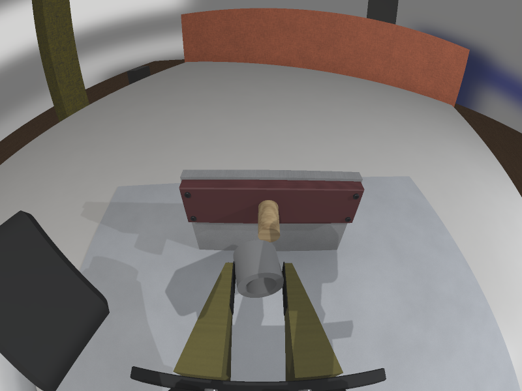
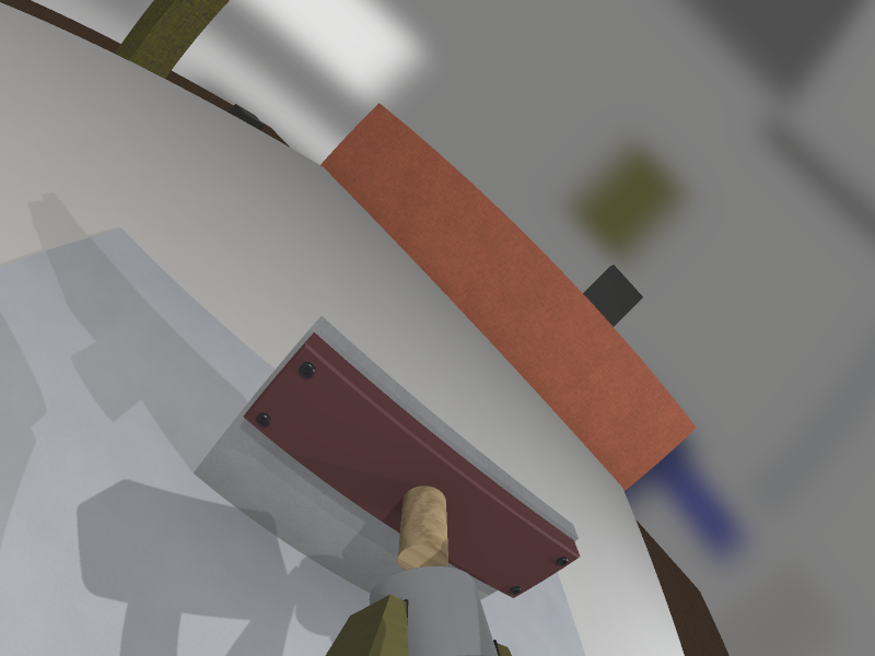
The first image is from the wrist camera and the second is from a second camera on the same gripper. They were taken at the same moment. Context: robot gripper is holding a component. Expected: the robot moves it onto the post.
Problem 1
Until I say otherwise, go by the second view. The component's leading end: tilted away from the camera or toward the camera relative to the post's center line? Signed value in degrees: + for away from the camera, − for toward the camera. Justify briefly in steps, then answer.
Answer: If it were straight, the component would be seen about 55° from end-on
It's seen about 59° from end-on
Its back end leans 59 - 55 = 4° away from the camera, so its leading end points toward the camera
Answer: -4
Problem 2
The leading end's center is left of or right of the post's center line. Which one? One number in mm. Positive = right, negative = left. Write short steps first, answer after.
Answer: Leading end at (422, 594), post at (423, 561)
Gap along the axis ≈ 21.0 mm
Pushed straight on, it lands at (424, 530)
Its miss has a component of 0.4 px right
Scale that way ≈ 3.75 px/mm
Offset = 0.4 / 3.75 = 0.1 mm
Answer: 0.1
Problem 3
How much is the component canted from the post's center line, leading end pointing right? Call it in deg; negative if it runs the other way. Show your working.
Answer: Leading end at (422, 594)
10 mm back along its center line: (430, 632)
If it were straight, that would be at (422, 631)
The difference has a component of 8.3 px right
At about 4.91 px/mm, that's 8.3 / 4.91 = 1.7 mm
Its back end leans asin(1.7 / 10) = 10° that way, so its leading end points left
Answer: -10
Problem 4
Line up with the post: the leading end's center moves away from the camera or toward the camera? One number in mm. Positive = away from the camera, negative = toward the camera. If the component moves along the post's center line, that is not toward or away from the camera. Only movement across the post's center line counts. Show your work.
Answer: The second view: leading end at (422, 594), post at (423, 561)
The first view: leading end at (254, 253), post at (269, 235)
Let g be the gap along the axis, d the offset away from the second view's camera, and s the offset to the right in the second view
s ≈ 0.1 mm
In the second view it looks 7.9 mm out along the axis: 0.77 g + 0.64 d = 7.9
In the first view it looks -8.1 mm across the axis (right is positive): 0.64 d + 0.77 s = -8.1
Solving: g = 20.9 mm, d = -12.8 mm
Answer: 12.8
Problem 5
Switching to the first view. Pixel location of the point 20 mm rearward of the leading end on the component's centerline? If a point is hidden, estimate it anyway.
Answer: (260, 284)
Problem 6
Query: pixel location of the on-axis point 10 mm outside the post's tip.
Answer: (269, 248)
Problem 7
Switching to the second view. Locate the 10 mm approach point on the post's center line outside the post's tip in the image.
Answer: (422, 588)
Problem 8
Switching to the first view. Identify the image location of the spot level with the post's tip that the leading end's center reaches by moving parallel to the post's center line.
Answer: (255, 225)
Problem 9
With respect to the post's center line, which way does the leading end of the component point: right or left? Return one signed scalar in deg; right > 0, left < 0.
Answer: -10
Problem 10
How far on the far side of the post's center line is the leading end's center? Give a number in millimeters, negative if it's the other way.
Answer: -9.8
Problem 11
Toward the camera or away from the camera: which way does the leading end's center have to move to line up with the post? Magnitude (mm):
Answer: Away, 9.8 mm
